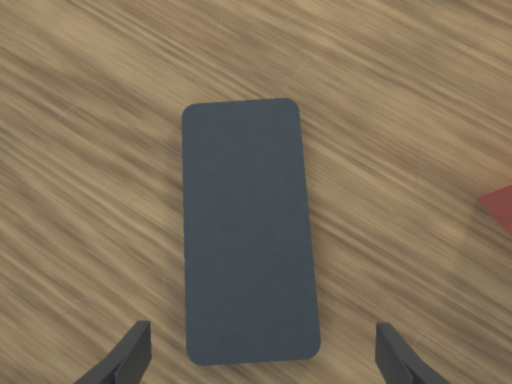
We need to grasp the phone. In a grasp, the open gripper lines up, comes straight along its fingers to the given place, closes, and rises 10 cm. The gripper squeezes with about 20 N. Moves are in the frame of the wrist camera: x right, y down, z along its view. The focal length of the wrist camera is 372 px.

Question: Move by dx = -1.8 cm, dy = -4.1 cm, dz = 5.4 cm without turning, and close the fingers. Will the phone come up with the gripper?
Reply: No.

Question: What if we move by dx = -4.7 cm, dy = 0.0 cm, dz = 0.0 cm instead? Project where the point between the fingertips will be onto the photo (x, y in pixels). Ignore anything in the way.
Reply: (136, 340)

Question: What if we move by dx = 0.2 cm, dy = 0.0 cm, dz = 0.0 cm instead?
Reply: (267, 340)

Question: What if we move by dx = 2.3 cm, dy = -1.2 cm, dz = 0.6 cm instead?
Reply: (321, 303)
